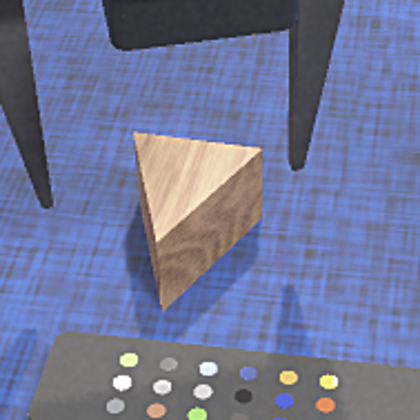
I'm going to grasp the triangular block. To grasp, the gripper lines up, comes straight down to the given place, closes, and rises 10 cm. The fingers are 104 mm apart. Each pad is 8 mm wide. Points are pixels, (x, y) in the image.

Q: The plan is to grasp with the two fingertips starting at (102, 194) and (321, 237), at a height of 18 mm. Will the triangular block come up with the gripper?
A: Yes
